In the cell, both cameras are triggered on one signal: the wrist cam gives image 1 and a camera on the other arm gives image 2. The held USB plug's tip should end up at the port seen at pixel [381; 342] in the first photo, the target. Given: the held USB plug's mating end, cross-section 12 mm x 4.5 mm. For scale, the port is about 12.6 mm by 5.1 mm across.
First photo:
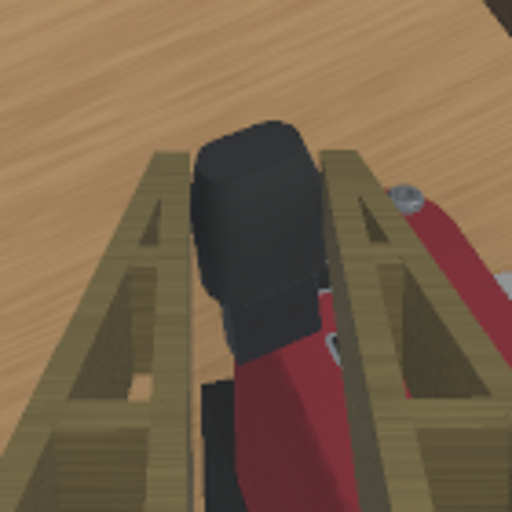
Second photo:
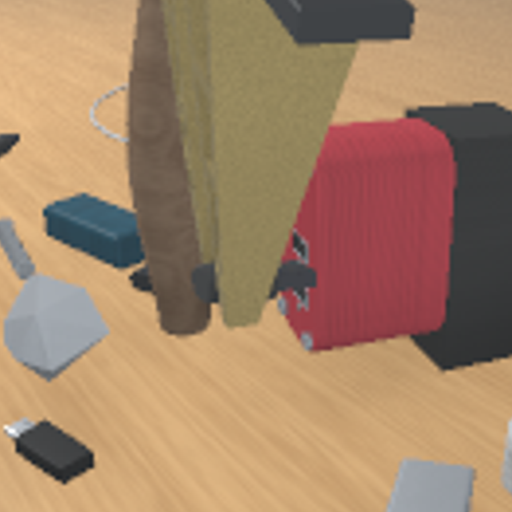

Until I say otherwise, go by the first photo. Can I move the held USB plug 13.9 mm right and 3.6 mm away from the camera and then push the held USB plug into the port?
Not yet. Swing the held USB plug's rear end 5 deg right and 7 deg away from the camera, pivoting on its tip. Turn it 8 deg clockwise, as seen from its rear end. Then make that move, and push it straight in.
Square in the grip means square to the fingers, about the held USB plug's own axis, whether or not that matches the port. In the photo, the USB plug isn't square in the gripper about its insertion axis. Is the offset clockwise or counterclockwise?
Counterclockwise
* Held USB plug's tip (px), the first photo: (274,336)
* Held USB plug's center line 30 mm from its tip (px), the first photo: (249,155)
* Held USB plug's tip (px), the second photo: (306,273)
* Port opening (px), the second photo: (300,246)
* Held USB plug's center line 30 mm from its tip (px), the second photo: (203,284)
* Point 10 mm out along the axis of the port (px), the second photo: (266,251)
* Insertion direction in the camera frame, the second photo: [0.93, -0.11, 0.36]
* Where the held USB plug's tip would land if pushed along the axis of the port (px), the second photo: (316,271)
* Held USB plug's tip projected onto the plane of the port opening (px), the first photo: (274,355)
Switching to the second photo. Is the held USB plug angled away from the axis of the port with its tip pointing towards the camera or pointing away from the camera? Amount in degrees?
Away, 9 deg
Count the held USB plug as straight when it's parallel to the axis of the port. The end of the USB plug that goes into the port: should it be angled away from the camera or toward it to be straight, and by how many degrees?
Toward the camera, 9°
